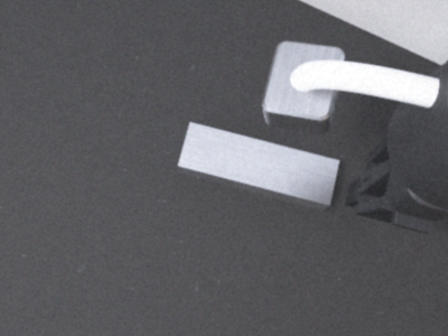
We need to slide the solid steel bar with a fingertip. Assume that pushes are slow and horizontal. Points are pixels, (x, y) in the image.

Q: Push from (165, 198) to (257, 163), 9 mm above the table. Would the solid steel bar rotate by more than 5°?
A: Yes.
